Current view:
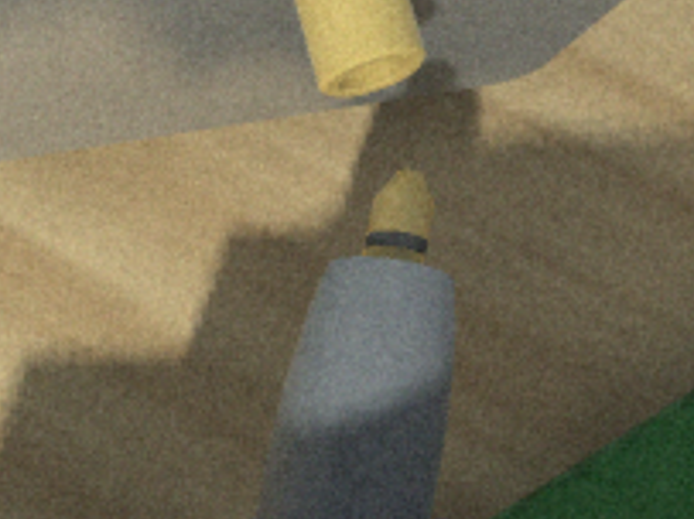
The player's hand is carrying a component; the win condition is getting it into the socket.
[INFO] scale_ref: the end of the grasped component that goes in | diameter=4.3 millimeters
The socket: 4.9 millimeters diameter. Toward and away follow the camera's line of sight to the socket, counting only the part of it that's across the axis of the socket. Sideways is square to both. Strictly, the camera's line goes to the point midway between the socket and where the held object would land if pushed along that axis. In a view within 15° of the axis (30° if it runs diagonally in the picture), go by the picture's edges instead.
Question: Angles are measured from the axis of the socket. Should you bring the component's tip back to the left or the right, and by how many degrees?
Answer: The left, 23.6°
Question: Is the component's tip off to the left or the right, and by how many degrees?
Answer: The right, 23.6°
